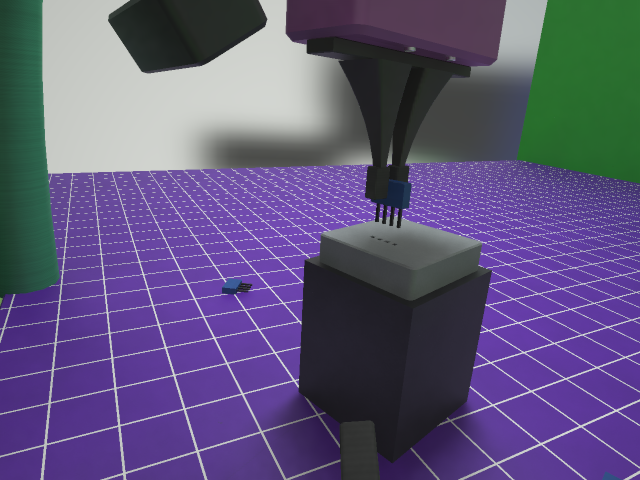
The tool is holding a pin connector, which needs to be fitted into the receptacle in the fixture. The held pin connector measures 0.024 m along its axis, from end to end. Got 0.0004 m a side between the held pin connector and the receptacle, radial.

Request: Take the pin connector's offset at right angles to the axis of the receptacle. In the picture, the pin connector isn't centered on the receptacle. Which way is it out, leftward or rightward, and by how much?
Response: Rightward, 1.4 mm
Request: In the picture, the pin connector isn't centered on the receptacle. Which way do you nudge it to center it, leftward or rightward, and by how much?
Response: Leftward, 1.4 mm
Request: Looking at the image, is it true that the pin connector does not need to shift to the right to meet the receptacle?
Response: Yes
